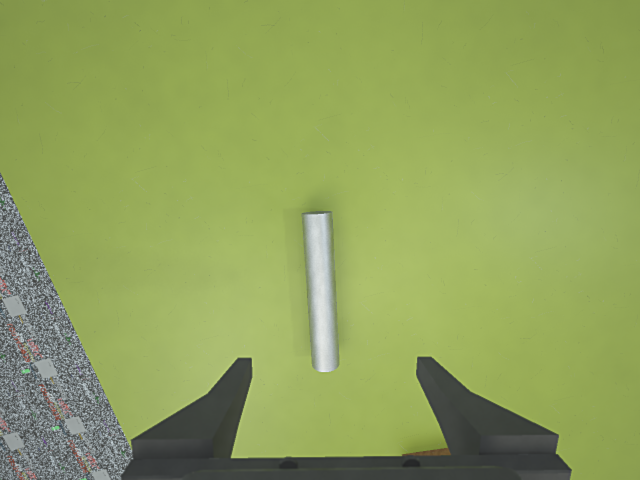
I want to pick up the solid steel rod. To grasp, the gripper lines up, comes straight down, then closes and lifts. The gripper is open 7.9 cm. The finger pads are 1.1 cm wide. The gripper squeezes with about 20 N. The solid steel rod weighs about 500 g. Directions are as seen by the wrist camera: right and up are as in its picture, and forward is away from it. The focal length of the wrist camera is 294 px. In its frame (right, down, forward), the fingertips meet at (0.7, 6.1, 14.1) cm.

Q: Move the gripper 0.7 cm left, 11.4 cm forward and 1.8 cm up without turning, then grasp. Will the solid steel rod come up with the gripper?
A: Yes
